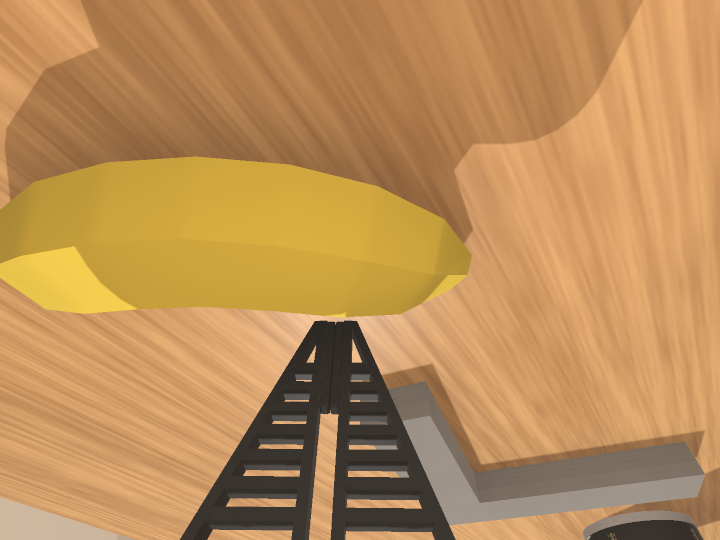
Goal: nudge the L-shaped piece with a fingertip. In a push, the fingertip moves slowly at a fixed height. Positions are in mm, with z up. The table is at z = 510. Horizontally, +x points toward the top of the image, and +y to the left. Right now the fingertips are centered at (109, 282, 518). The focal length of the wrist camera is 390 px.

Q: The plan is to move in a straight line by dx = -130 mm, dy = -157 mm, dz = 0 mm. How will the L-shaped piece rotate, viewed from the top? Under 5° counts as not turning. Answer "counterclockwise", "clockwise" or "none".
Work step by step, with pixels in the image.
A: The push goes from (336, 325) to (646, 495).
In the image, it goes mostly right.
The center of mass is at (502, 474).
The push's line passes above the center of mass.
Pushing right, above the center of mass, turns it clockwise.
Answer: clockwise

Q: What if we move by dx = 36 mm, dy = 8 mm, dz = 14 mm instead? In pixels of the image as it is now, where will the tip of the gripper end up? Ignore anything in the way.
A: (290, 267)

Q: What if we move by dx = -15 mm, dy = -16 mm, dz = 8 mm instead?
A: (387, 375)

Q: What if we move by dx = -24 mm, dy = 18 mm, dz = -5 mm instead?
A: (289, 358)
